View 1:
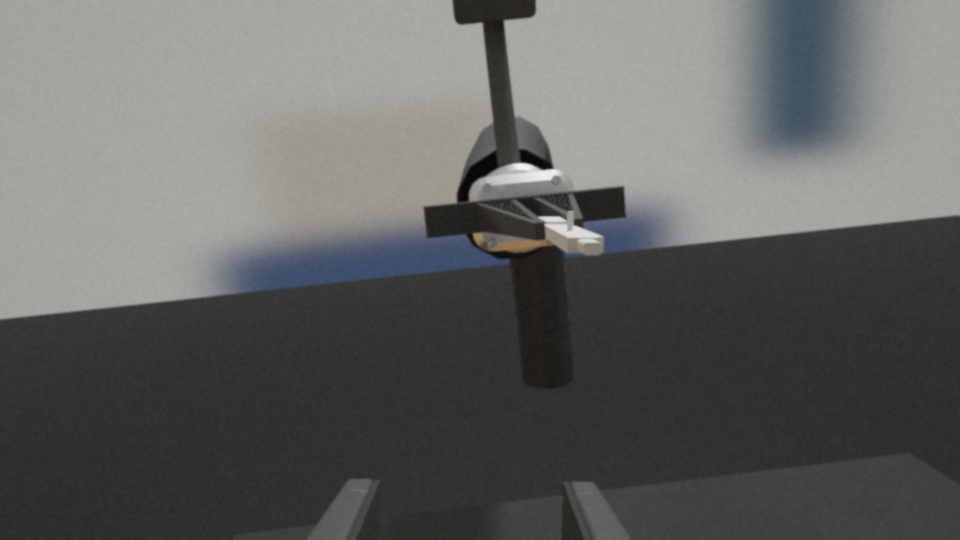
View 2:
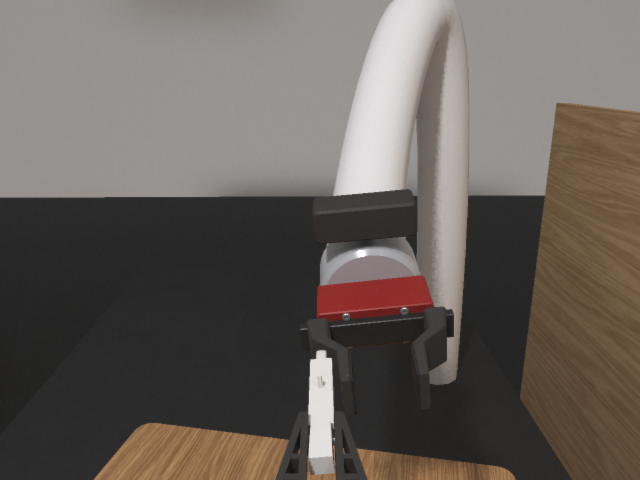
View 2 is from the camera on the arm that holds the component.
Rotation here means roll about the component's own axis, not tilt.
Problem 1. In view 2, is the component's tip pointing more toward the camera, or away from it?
Away

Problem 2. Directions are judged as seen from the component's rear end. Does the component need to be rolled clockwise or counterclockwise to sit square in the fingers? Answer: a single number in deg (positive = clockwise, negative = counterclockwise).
5.7
